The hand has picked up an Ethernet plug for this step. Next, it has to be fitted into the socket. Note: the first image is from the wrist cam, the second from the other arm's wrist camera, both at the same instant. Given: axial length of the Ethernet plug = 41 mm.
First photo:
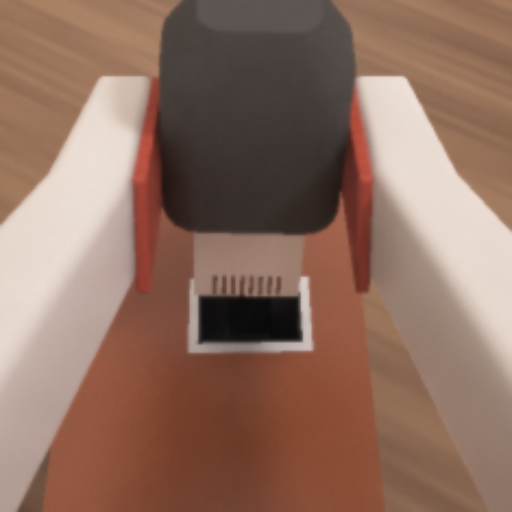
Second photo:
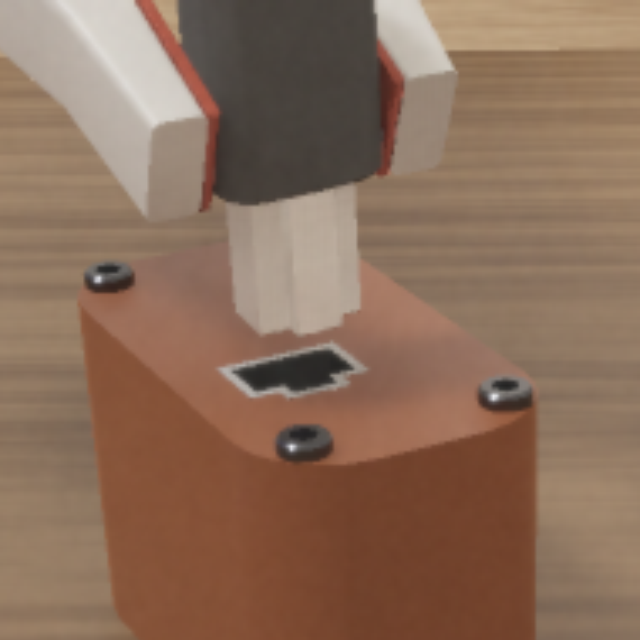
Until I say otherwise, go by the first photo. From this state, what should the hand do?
Swing the Ethernet plug's tail end 3 deg closer to the camera, pivoting on its bottom. Shift the Ethernet plug 1 mm closer to the camera. Then slide it straight in.
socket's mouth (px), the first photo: x=249, y=313
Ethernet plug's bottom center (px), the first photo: x=246, y=270
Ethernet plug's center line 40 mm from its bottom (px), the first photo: x=259, y=10
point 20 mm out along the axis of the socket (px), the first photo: x=249, y=212
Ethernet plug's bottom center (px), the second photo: x=298, y=313
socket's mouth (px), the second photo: x=293, y=370
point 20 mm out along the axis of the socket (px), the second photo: x=282, y=184
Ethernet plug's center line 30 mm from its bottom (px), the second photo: x=277, y=21
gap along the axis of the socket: 7 mm
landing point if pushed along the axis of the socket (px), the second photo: x=301, y=373
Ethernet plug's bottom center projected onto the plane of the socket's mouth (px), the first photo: x=246, y=302

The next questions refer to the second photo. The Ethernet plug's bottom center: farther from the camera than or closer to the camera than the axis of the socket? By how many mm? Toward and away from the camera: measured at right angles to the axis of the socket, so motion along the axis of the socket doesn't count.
closer, 1 mm

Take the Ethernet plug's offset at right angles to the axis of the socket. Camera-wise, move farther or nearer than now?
Farther

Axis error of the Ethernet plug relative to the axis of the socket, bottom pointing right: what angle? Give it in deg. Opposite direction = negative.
+1
